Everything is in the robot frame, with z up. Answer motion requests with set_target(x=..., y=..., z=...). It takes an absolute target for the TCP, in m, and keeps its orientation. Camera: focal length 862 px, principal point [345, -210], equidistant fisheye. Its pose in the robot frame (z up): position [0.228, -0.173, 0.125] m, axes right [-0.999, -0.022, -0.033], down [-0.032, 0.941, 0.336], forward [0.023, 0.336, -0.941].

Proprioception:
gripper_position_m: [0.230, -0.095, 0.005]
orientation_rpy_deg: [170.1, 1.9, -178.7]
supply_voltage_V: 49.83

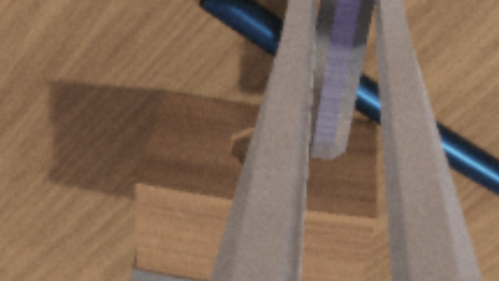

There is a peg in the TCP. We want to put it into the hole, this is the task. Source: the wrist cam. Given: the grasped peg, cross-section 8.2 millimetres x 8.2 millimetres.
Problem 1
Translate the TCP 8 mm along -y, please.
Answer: set_target(x=0.230, y=-0.103, z=0.005)
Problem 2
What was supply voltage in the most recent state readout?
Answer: 49.83 V
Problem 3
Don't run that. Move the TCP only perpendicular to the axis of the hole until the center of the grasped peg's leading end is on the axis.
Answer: set_target(x=0.241, y=-0.096, z=0.004)
